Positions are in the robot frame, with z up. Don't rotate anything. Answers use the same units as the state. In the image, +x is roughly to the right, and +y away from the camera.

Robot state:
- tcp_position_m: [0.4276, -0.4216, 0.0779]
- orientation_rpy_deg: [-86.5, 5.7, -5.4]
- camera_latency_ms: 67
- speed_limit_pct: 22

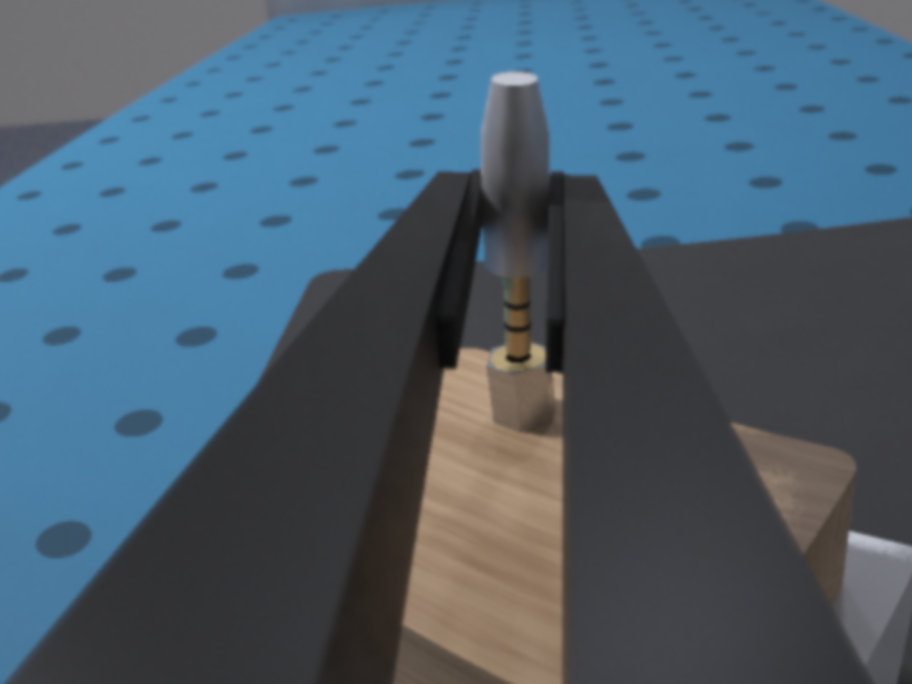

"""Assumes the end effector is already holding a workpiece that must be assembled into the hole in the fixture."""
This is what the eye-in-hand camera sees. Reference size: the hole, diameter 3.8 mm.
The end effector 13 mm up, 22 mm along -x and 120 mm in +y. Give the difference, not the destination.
[-0.0220, 0.1200, 0.0130]
